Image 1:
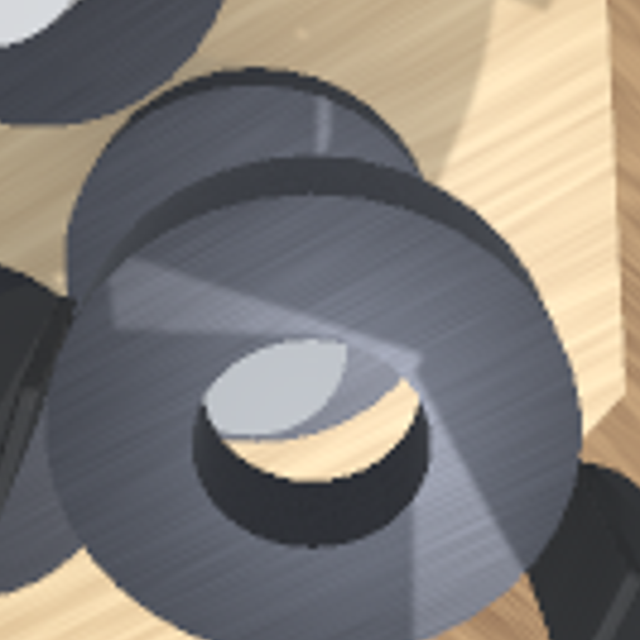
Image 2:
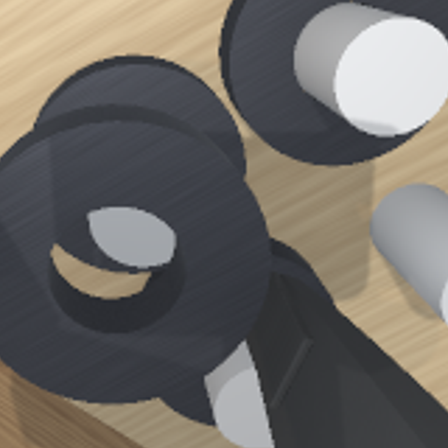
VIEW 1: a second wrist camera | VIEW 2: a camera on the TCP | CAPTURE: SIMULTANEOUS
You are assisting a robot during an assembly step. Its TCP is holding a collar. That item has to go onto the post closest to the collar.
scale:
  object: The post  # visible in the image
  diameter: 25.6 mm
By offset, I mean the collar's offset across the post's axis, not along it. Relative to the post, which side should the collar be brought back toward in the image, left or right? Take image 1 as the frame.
Left
